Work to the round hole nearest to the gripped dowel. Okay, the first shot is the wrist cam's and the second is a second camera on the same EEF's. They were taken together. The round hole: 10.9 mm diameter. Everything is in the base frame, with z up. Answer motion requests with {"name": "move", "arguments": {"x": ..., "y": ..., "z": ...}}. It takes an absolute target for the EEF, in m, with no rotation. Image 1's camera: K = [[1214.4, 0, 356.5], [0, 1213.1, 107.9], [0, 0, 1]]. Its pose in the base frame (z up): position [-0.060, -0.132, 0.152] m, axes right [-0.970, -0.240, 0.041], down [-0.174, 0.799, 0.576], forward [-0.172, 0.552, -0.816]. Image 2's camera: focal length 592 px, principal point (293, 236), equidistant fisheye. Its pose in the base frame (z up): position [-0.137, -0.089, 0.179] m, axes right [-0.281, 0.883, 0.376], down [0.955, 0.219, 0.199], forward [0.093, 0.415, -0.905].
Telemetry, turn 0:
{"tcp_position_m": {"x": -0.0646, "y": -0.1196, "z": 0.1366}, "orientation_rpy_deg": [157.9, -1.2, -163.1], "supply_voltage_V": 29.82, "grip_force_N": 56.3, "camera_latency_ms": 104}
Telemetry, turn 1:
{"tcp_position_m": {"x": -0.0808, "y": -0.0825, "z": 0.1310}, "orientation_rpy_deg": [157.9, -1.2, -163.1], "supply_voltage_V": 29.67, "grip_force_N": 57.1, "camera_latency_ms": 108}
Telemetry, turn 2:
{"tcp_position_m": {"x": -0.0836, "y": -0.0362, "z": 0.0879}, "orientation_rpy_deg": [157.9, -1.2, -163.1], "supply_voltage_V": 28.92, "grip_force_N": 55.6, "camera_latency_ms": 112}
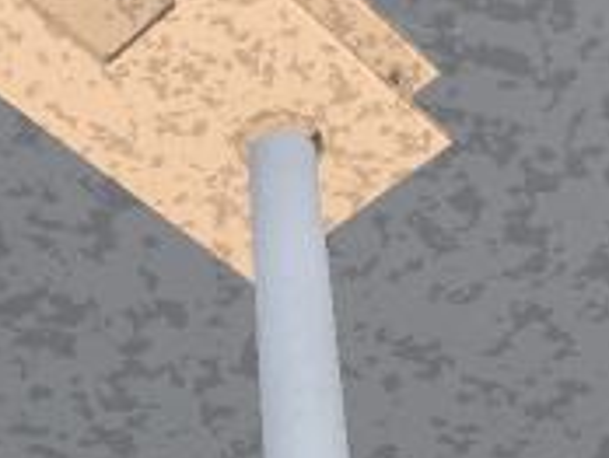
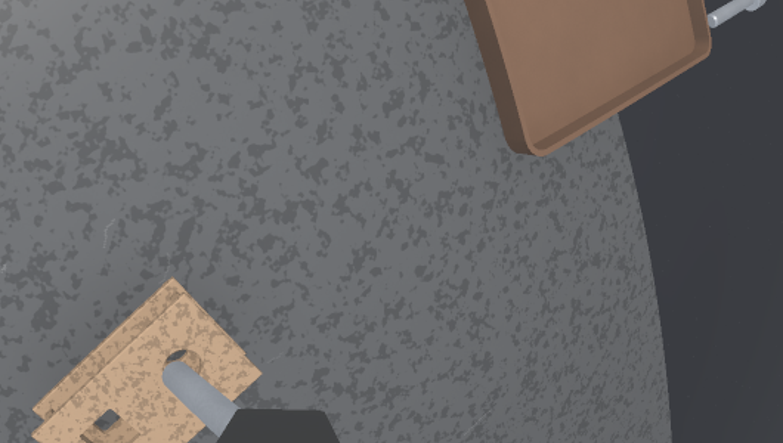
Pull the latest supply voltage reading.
28.92 V
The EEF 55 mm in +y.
{"name": "move", "arguments": {"x": -0.0836, "y": 0.0188, "z": 0.0879}}
